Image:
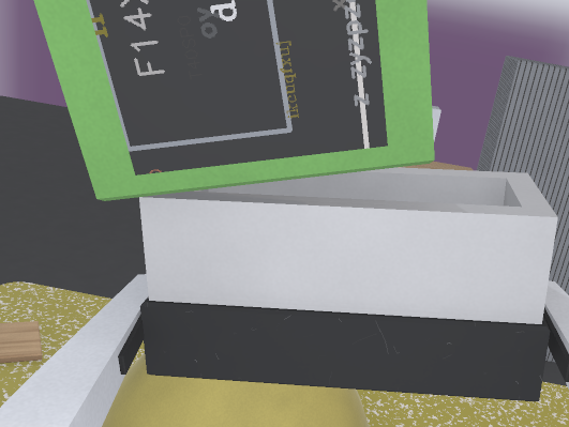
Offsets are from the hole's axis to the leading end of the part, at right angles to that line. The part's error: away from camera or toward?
Toward the camera.
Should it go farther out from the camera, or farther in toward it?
Farther out from the camera, 8.6 mm.
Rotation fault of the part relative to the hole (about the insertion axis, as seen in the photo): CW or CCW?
CCW
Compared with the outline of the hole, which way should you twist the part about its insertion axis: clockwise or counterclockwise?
Twist it clockwise.
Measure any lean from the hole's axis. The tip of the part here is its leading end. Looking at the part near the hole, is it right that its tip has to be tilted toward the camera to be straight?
Yes
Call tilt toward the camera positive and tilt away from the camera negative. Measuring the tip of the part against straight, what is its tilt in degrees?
-7°
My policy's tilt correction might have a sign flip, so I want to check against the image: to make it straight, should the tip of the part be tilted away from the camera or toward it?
The tip should be tilted toward the camera.
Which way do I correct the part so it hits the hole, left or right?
right
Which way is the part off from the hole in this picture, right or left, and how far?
Left, 17.9 mm
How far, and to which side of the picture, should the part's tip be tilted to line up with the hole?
8° to the left
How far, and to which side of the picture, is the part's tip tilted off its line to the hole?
8° to the right
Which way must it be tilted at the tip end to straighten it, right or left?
left
